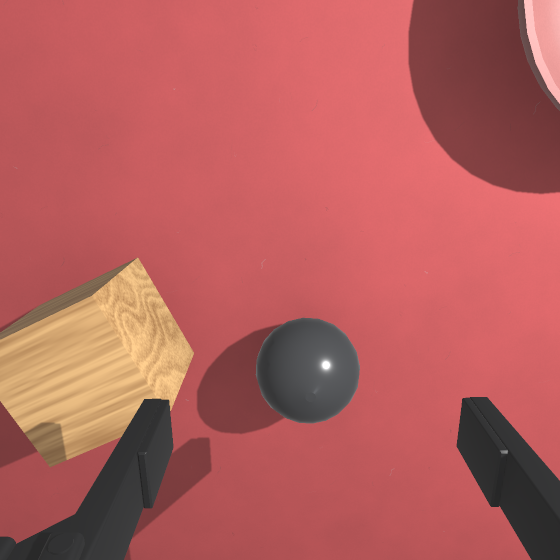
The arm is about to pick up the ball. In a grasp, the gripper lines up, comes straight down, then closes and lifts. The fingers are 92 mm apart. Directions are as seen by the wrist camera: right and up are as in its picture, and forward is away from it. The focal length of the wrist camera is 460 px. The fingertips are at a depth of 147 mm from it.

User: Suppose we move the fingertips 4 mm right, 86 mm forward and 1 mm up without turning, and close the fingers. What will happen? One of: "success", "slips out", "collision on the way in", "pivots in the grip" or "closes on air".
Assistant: success

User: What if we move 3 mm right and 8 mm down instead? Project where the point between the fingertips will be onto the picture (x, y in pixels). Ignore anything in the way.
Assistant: (324, 447)

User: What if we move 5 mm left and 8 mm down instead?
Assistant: (297, 447)

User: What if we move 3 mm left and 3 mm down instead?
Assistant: (304, 432)

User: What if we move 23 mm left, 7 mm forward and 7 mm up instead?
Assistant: (244, 394)
